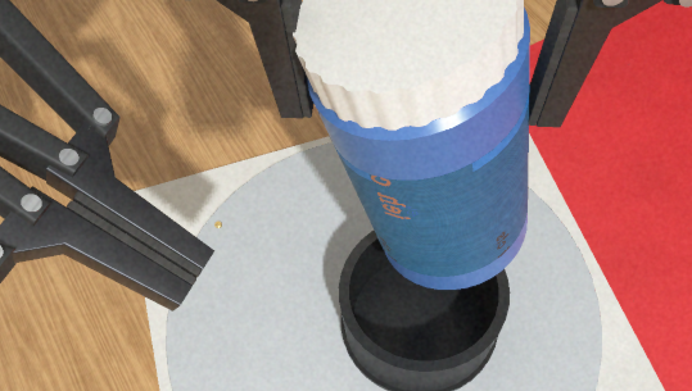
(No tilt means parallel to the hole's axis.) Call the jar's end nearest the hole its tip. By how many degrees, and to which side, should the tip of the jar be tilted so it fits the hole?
12.4° to the left
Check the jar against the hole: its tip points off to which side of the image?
Right
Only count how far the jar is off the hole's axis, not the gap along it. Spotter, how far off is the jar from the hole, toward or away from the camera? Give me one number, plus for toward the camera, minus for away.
-16.3 mm
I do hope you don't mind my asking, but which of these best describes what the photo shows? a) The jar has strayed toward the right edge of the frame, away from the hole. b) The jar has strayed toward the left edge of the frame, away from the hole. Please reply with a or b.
a
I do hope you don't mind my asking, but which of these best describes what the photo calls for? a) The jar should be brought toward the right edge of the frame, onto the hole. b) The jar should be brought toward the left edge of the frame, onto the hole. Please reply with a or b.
b
